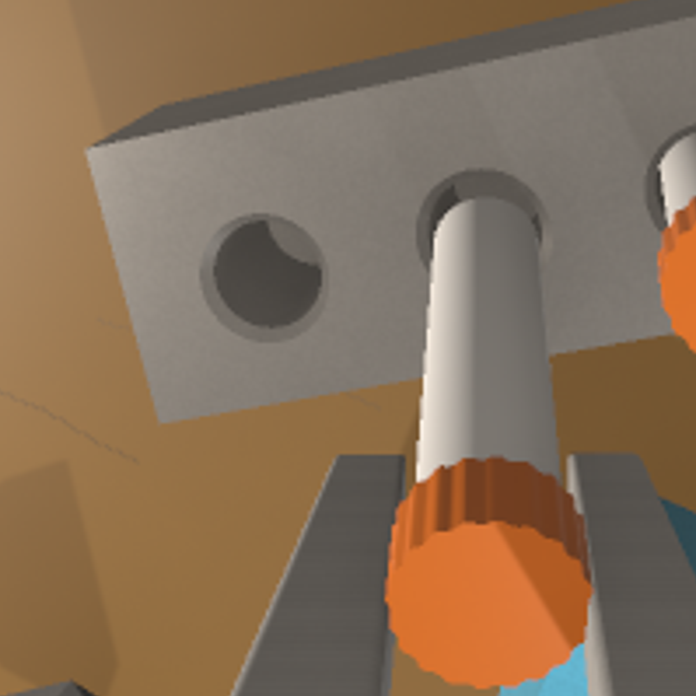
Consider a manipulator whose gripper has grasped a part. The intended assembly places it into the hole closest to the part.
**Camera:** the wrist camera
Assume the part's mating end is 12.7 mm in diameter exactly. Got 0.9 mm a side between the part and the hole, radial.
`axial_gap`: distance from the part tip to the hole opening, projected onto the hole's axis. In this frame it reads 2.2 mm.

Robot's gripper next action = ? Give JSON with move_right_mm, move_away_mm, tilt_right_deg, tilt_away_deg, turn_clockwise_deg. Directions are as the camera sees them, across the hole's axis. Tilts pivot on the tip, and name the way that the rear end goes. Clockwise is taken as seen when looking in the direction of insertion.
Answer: {"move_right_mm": -0.5, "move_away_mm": 0.4, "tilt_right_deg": -9, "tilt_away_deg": -7, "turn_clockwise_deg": 0}

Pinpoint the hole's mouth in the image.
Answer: (483, 236)

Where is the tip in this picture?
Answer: (486, 240)

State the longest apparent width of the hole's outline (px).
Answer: 116

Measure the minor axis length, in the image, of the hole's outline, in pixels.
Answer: 110

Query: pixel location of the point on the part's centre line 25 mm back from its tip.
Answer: (487, 366)

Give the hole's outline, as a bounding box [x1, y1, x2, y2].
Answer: [426, 179, 540, 291]

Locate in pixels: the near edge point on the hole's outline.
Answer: (500, 183)

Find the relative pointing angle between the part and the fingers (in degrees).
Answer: 0

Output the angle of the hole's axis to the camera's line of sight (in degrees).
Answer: 21

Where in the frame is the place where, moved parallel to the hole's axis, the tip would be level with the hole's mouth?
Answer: (488, 234)

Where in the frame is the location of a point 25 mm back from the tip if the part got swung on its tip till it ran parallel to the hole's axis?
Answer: (458, 326)
